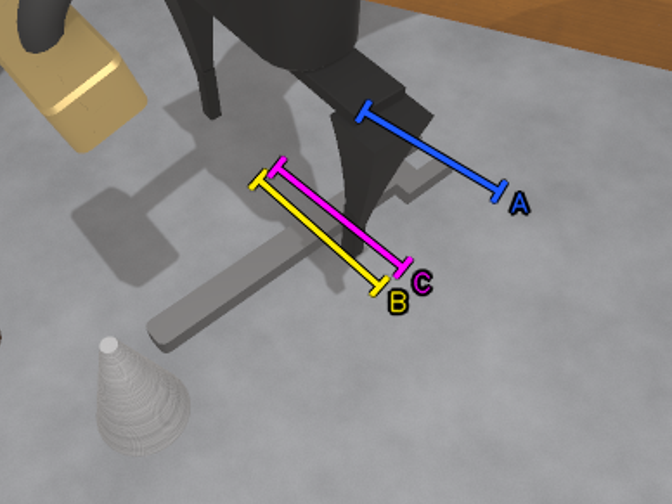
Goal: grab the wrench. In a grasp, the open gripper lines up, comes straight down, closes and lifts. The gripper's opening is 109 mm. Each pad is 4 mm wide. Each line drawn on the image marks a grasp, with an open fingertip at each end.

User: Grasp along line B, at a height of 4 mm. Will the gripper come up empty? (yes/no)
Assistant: no
